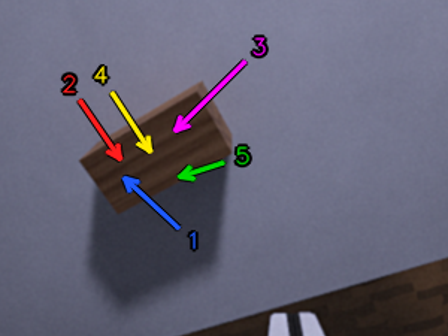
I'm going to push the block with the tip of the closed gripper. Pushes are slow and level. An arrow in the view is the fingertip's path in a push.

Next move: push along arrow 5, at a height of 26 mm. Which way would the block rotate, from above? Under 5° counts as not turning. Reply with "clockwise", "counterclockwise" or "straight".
straight
